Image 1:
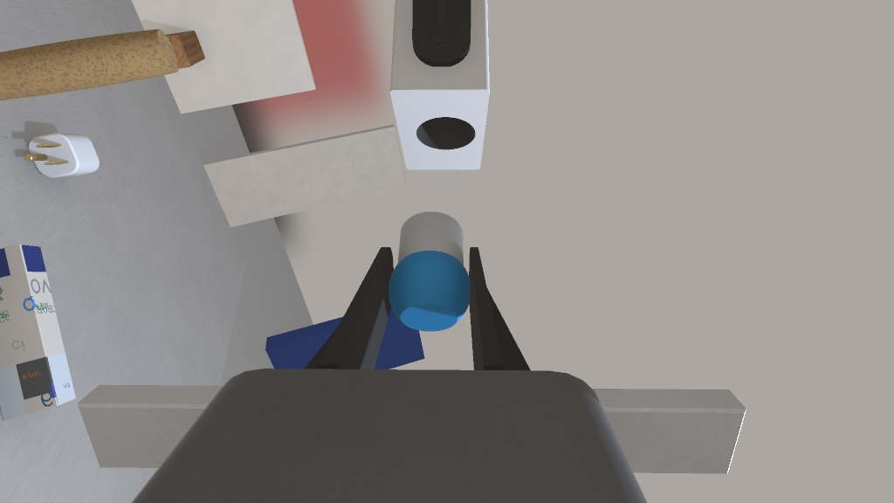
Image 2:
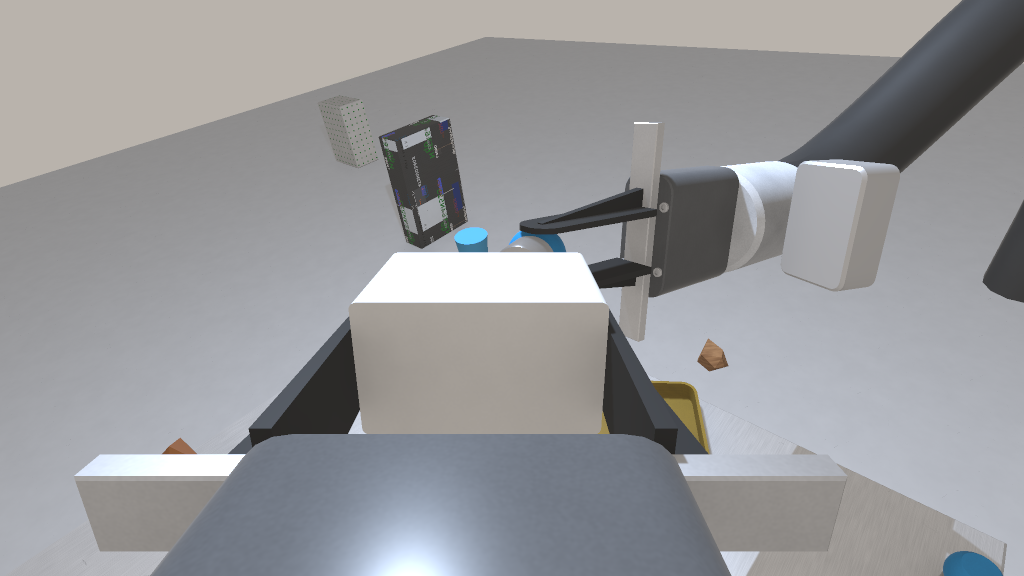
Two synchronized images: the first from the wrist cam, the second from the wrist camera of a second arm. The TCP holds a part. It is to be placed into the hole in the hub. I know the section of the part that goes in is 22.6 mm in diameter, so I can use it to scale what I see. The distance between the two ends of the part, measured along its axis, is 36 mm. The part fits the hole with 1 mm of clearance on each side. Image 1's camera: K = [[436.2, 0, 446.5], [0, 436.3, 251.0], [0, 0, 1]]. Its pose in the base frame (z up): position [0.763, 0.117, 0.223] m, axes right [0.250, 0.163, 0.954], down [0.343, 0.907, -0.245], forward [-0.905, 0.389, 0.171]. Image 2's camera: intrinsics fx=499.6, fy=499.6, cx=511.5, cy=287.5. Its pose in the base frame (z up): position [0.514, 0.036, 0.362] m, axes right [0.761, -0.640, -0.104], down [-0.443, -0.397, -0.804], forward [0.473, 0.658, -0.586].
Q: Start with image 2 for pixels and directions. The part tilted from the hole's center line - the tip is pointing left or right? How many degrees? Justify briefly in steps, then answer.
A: Tip at (518, 272)
30 mm back along its center line: (539, 253)
If it were straight, that would be at (517, 252)
The difference has a component of 22.0 px right
At about 2.15 px/mm, that's 22.0 / 2.15 = 10.2 mm
Its tail end leans asin(10.2 / 30) = 20° that way, so its tip points left
Final answer: 20° left

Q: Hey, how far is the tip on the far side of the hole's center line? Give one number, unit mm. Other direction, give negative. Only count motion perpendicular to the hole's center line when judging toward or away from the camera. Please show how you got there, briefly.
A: Image 2: tip at (518, 272), hole at (492, 300)
Image 1: tip at (431, 231), hole at (445, 134)
Let g be the gap along the axis, d the offset away from image 2's camera, and s the offset to the right in image 2
s ≈ 9.0 mm
In image 2 it looks 12.9 mm out along the axis: 0.35 g - 0.93 d + 0.07 s = 12.9
In image 1 it looks 34.2 mm out along the axis: 0.85 g + 0.03 d - 0.53 s = 34.2
Solving: g = 45.7 mm, d = 4.0 mm
Final answer: +4.0

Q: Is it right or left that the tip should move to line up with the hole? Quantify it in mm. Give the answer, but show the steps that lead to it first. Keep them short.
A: Tip at (518, 272), hole at (492, 300)
Gap along the axis ≈ 45.9 mm
Pushed straight in, it lands at (519, 314)
Its miss has a component of 28.0 px right
Scale that way ≈ 3.11 px/mm
Offset = 28.0 / 3.11 = 9.0 mm
Final answer: 9.0 mm left

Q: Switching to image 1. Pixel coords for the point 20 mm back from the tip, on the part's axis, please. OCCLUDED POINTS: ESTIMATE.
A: (430, 277)

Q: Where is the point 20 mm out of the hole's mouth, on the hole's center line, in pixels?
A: (445, 178)

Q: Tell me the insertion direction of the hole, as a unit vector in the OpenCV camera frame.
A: [0.01, -0.96, 0.29]

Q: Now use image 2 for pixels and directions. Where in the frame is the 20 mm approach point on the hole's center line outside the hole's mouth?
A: (494, 281)

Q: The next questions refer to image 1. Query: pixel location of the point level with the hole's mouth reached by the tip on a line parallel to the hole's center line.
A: (433, 122)

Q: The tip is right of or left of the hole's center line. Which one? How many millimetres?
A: 4.9 mm left

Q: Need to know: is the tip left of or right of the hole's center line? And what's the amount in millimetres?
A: 4.9 mm left
